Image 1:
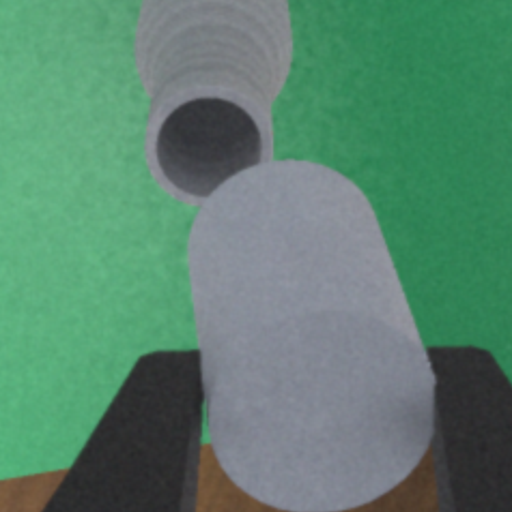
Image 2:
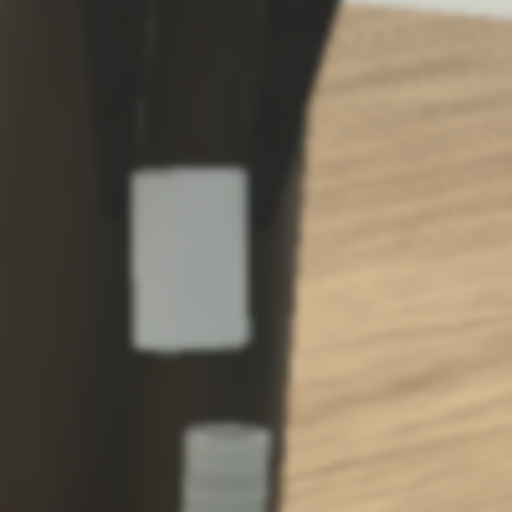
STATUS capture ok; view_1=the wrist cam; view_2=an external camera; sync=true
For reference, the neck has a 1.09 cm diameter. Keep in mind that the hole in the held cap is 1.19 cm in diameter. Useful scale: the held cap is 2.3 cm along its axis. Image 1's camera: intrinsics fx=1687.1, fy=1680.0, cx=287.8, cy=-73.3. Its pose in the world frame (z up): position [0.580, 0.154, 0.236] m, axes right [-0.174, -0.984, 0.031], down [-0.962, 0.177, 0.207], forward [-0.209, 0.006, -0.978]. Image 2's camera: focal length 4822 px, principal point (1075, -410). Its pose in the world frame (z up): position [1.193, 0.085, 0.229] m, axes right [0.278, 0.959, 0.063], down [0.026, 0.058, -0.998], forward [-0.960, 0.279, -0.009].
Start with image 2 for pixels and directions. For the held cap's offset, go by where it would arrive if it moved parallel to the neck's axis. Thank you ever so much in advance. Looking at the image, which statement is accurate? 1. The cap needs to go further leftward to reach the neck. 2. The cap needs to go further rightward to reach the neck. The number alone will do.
2

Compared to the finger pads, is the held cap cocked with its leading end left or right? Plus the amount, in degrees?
Right, 7°

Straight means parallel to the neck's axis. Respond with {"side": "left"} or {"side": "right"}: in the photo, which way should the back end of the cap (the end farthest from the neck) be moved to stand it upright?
{"side": "right"}

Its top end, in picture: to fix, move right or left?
right

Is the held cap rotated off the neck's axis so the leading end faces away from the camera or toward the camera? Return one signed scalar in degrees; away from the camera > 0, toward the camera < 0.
-5

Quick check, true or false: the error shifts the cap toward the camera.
False

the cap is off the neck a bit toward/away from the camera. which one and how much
away, 4.7 mm
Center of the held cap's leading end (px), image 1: (283, 246)
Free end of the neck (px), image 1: (209, 147)
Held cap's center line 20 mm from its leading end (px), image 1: (317, 385)
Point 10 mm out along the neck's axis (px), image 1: (207, 190)
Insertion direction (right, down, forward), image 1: [-0.03, -0.21, 0.98]
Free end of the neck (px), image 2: (228, 432)
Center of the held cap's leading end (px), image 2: (191, 344)
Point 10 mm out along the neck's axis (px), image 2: (233, 359)
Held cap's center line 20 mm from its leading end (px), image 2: (189, 197)
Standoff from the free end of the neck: 11.1 mm
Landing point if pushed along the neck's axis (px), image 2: (186, 424)
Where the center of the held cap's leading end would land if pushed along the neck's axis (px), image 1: (280, 195)

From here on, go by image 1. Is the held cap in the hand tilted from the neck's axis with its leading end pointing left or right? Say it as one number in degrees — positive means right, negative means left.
-5

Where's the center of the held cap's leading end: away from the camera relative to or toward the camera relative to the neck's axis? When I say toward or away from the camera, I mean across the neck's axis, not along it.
Away

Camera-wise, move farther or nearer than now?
Nearer
